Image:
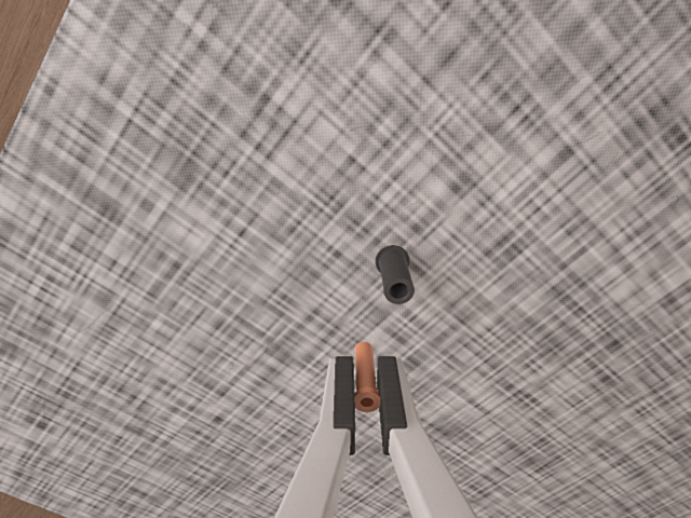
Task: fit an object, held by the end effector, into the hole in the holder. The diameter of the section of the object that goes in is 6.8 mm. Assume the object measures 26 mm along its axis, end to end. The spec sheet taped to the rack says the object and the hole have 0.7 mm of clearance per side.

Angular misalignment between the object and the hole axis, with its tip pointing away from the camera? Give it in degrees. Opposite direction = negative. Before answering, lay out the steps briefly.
If it were straight, the object would be seen about 40° from end-on
It's seen about 40° from end-on
Its back end leans 40 - 40 = 0°
So: 0
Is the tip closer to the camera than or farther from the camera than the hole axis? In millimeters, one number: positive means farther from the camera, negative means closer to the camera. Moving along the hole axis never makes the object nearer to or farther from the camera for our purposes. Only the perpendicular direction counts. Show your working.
Tip at [363, 348], hole at [399, 291]
Gap along the axis ≈ 31.8 mm
Pushed straight in, it lands at [360, 302]
Its miss has a component of 5.3 px farther from the camera
Scale that way ≈ 1.9 px/mm
Offset = 5.3 / 1.9 = 2.8 mm
So: 2.8
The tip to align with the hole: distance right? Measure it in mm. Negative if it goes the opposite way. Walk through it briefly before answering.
Tip at [363, 348], hole at [399, 291]
Gap along the axis ≈ 31.8 mm
Pushed straight in, it lands at [360, 302]
Its miss has a component of 39.4 px left
Scale that way ≈ 2.26 px/mm
Offset = 39.4 / 2.26 = 17.4 mm
So: 17.4
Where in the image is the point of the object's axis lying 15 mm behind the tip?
[365, 377]
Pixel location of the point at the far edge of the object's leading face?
[365, 355]
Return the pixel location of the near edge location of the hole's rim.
[398, 283]
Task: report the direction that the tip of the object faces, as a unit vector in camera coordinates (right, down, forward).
[0.00, -0.46, 0.89]
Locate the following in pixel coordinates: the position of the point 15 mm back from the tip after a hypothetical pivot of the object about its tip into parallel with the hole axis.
[365, 377]
